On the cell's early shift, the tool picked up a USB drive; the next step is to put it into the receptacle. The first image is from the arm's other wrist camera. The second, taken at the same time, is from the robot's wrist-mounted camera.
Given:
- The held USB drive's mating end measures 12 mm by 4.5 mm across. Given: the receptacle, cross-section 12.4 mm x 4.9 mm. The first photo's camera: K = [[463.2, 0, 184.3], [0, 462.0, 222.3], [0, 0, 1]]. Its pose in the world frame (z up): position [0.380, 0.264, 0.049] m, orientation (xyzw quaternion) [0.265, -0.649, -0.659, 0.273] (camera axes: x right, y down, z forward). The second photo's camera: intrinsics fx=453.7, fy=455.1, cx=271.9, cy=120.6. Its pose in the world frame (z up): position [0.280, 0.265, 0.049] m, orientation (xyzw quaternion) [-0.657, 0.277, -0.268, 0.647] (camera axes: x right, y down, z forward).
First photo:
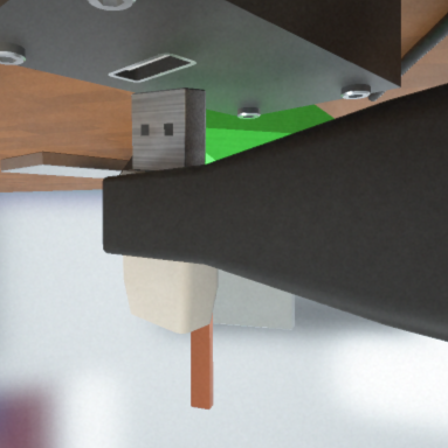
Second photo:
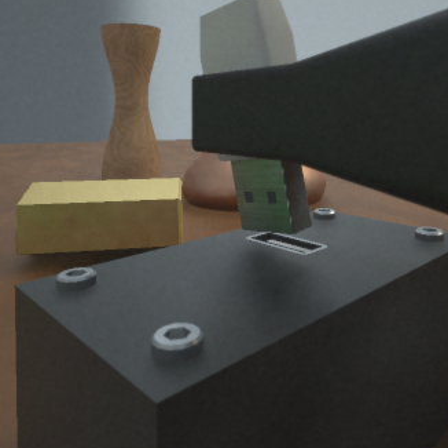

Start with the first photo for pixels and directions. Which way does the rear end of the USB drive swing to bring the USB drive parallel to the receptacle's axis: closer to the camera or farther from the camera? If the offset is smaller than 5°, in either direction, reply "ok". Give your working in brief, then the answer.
If it were straight, the USB drive would be seen about 75° from end-on
It's seen about 84° from end-on
Its rear end leans 84 - 75 = 9° farther from the camera, so its tip points closer to the camera
Answer: closer
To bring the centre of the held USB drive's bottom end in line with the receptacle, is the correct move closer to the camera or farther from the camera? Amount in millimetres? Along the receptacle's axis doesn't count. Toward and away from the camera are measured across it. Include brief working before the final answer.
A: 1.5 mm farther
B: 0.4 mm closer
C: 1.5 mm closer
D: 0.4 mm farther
The first photo: tip at (167, 91), receptacle at (150, 68)
The second photo: tip at (276, 228), receptacle at (285, 242)
Let g be the gap along the axis, d the offset away from the first photo's camera, and s the offset to the right in the first photo
s ≈ 2.4 mm
In the first photo it looks 3.2 mm out along the axis: 0.95 g + 0.3 d - 0.01 s = 3.2
In the second photo it looks -1.5 mm across the axis (right is positive): -1.0 d - 0.02 s = -1.5
Solving: g = 2.9 mm, d = 1.5 mm
Answer: C
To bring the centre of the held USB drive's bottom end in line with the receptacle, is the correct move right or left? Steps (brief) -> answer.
Tip at (167, 91), receptacle at (150, 68)
Gap along the axis ≈ 2.9 mm
Pushed straight in, it lands at (167, 72)
Its miss has a component of 16.4 px right
Scale that way ≈ 6.75 px/mm
Offset = 16.4 / 6.75 = 2.4 mm
Answer: left
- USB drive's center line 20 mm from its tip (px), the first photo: (168, 222)
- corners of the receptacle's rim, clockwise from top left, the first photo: (111, 74), (166, 54), (192, 62), (137, 80)
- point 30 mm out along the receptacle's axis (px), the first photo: (152, 272)
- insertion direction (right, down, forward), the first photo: [-0.01, -1.00, -0.02]
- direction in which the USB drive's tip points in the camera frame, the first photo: [0.00, -0.98, -0.18]
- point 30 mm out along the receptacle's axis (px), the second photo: (284, 61)
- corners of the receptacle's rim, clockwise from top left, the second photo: (249, 238), (269, 232), (323, 246), (304, 253)
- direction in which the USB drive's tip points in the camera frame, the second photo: [0.17, 0.99, 0.02]
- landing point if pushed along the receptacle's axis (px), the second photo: (276, 246)
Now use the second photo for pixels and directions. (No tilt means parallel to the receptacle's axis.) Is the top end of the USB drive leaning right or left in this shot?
Left.
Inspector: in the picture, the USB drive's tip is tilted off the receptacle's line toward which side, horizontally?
Right
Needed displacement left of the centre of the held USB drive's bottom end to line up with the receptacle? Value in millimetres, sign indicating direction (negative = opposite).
-1.5
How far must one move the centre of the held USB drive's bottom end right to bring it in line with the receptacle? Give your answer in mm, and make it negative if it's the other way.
+1.5
